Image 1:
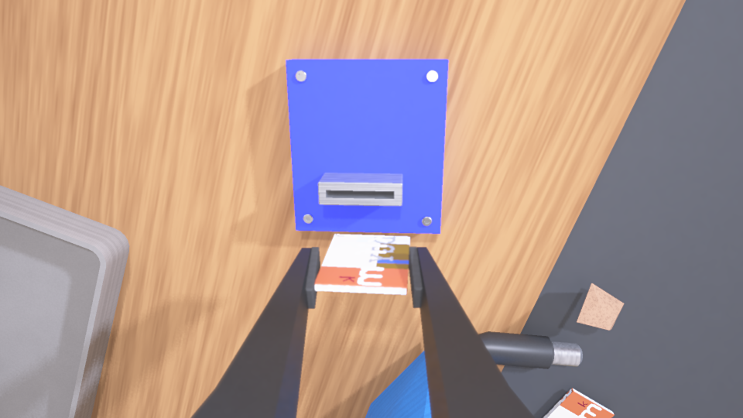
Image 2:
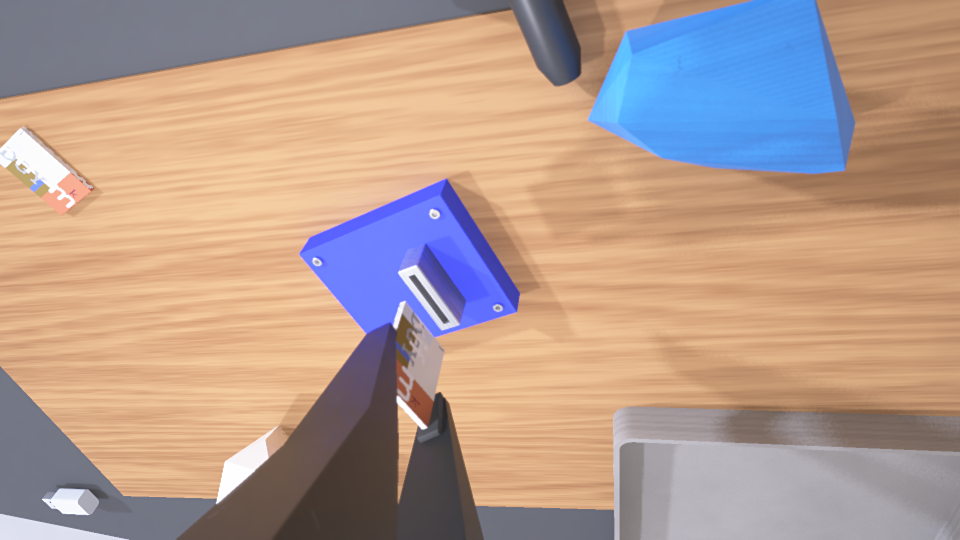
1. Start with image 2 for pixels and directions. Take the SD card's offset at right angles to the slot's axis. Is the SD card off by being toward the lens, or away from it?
Toward the lens, 9.4 mm.

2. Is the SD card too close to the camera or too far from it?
Too close

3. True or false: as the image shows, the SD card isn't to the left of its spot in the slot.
True

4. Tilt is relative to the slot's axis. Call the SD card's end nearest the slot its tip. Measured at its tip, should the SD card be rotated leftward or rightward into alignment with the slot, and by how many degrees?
Rightward, 2°
